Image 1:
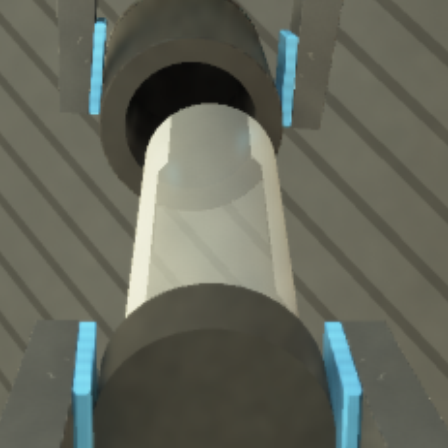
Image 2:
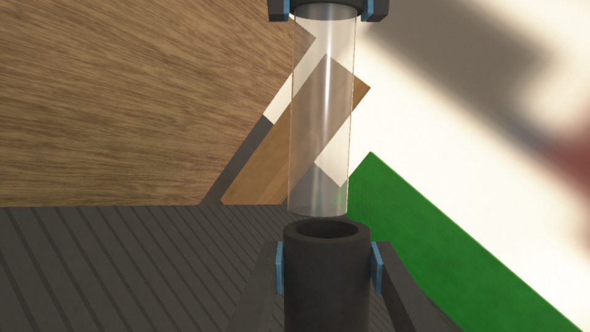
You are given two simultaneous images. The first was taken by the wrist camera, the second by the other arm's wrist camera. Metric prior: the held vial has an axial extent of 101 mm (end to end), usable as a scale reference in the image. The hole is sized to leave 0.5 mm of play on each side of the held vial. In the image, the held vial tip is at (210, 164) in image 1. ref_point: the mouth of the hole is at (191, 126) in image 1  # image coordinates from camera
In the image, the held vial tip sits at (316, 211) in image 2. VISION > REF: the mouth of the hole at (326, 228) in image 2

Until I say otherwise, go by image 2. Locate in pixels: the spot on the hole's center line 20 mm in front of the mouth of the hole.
(326, 184)
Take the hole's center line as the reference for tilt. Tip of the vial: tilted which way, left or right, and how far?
2° to the left
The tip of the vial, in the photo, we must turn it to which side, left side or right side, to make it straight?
right
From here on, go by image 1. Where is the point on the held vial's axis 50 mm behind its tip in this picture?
(211, 269)
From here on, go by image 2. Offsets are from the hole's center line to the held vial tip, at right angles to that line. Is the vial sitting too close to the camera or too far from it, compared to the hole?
Too far
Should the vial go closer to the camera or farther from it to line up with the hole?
Closer
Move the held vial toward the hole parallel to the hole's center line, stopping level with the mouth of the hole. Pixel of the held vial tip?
(316, 225)
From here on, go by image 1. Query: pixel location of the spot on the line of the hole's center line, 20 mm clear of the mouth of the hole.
(194, 158)
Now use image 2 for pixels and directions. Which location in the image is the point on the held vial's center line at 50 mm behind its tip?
(321, 101)
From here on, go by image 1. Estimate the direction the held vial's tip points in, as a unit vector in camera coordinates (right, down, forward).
[0.07, -0.29, 0.95]
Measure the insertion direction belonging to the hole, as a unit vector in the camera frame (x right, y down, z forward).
[0.02, -0.28, 0.96]
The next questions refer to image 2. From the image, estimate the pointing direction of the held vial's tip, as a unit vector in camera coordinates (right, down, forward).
[-0.04, 0.99, 0.11]
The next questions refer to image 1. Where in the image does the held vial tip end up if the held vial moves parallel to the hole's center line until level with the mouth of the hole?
(208, 154)
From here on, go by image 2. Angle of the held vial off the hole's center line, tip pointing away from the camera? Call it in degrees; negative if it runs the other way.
-1
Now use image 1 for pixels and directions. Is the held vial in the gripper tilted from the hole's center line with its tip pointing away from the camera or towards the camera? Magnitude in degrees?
towards, 1°
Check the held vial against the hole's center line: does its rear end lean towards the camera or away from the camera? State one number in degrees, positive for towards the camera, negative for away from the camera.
-1
